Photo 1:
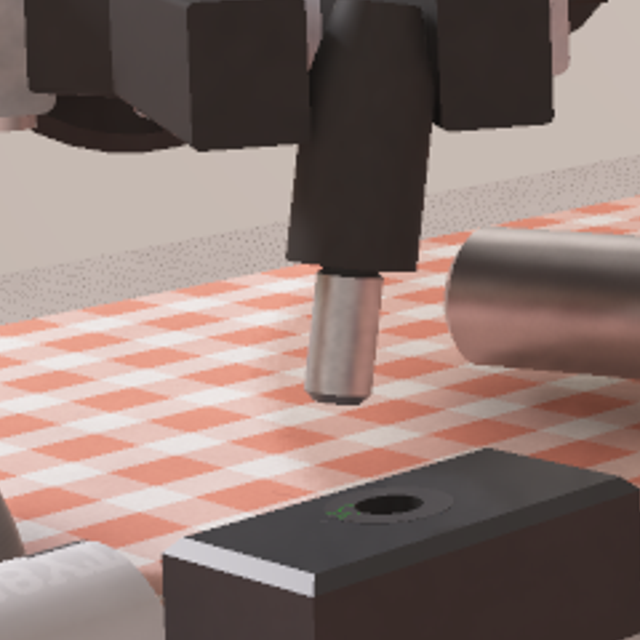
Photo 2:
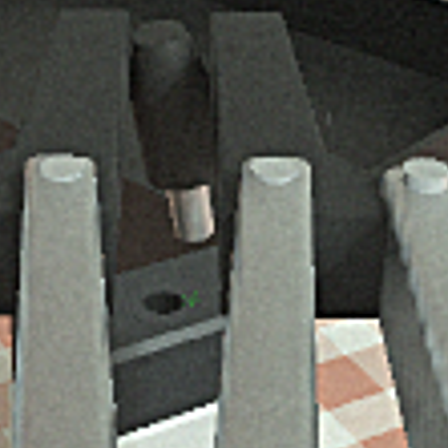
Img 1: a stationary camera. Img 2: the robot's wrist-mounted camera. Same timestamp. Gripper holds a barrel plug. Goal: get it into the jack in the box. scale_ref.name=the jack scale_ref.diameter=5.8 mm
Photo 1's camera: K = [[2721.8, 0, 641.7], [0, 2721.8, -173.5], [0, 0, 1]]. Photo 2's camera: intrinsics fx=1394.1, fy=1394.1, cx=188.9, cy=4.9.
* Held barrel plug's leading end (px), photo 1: (336, 402)
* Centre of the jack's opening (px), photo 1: (388, 505)
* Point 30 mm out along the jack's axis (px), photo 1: (374, 142)
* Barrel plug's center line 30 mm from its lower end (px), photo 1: (376, 32)
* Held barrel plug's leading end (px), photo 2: (195, 234)
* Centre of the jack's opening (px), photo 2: (163, 302)
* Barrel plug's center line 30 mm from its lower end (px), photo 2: (161, 48)
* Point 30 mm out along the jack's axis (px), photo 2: (165, 110)
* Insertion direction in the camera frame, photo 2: [-0.01, 0.93, 0.36]
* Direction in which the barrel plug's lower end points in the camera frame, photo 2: [0.15, 0.88, 0.45]
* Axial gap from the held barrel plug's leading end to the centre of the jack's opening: 9.6 mm
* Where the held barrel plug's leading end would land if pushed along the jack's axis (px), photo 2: (194, 292)
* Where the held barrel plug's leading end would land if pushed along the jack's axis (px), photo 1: (341, 519)

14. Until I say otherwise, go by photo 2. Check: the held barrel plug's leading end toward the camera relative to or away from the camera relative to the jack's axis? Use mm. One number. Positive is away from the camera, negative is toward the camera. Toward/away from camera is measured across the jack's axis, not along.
2.6

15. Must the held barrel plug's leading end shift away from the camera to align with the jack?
No

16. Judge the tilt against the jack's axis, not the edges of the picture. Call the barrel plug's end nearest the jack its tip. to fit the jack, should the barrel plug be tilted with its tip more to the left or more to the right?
left

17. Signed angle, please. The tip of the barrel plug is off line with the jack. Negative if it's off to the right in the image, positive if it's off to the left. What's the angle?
-10°

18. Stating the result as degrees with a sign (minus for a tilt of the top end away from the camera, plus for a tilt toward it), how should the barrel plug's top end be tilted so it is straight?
-6°

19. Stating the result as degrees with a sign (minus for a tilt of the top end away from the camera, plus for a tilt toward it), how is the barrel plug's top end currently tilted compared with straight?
+6°
